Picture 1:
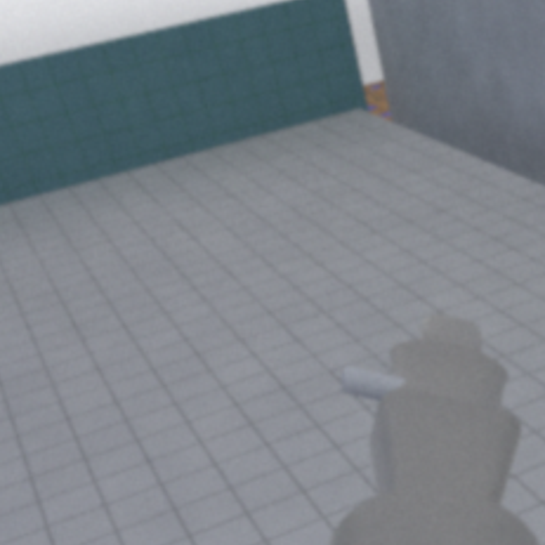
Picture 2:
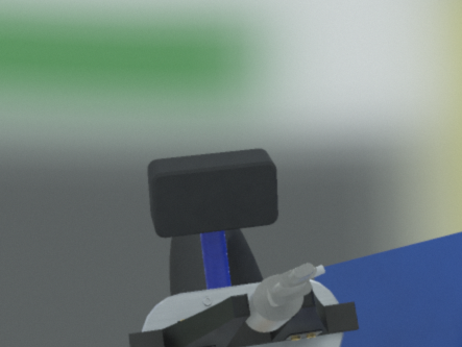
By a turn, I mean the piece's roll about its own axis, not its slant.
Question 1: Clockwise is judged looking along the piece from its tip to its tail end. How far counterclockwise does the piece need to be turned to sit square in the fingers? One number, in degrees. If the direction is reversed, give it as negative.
-15

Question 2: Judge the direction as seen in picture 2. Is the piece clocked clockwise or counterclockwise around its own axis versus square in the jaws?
counterclockwise

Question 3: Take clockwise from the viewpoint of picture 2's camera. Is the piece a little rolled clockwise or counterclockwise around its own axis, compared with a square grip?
counterclockwise
